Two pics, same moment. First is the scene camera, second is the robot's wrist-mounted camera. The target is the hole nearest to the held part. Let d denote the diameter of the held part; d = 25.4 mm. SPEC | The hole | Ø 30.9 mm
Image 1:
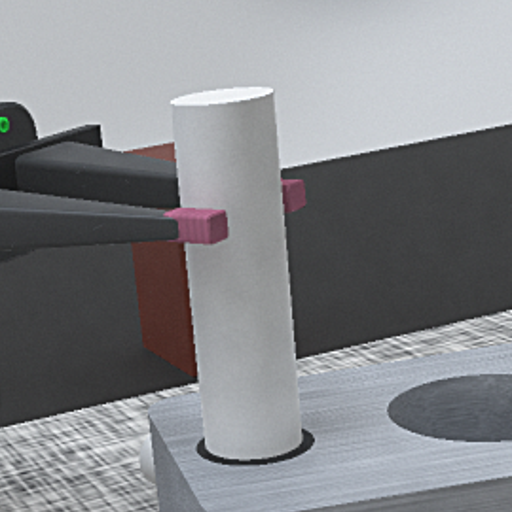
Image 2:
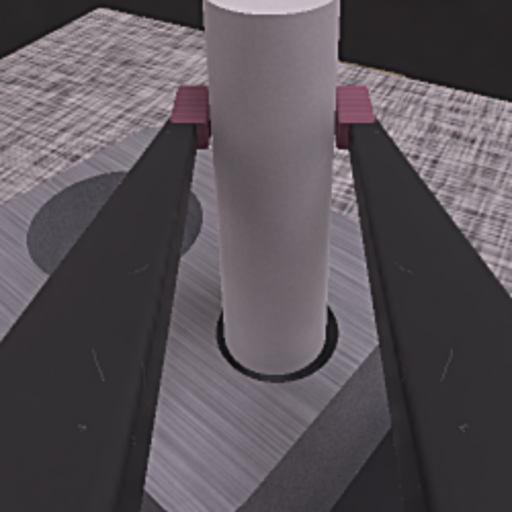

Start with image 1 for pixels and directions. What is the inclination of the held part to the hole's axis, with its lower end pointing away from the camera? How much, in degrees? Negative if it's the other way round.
-0.2

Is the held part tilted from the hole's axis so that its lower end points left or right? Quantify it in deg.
0.2° left

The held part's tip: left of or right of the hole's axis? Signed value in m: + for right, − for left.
-0.0003

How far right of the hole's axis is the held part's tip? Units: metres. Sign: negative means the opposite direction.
-0.0003
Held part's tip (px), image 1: [253, 441]
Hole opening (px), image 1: [254, 443]
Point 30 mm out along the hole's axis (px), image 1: [244, 335]
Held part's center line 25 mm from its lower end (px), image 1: [245, 351]
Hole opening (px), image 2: [277, 329]
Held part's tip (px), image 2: [275, 331]
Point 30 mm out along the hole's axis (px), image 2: [277, 239]
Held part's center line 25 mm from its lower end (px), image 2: [274, 257]
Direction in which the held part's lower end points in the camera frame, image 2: [0.01, 0.87, 0.50]
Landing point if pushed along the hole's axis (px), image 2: [275, 331]
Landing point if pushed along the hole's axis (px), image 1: [253, 442]

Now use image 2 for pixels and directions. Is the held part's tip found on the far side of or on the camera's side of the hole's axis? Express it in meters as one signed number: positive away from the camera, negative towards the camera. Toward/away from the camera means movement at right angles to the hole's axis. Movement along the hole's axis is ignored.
-0.0008
